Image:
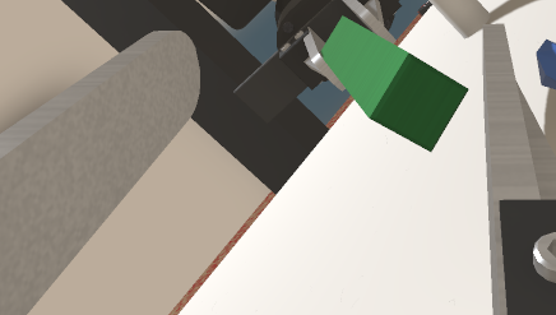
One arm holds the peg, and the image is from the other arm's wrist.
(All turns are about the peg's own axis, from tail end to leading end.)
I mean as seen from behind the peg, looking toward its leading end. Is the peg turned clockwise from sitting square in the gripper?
Yes
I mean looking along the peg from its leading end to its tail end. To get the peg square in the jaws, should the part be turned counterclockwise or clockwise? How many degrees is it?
15 degrees clockwise
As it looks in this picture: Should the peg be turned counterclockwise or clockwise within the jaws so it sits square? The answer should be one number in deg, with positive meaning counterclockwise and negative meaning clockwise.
-15
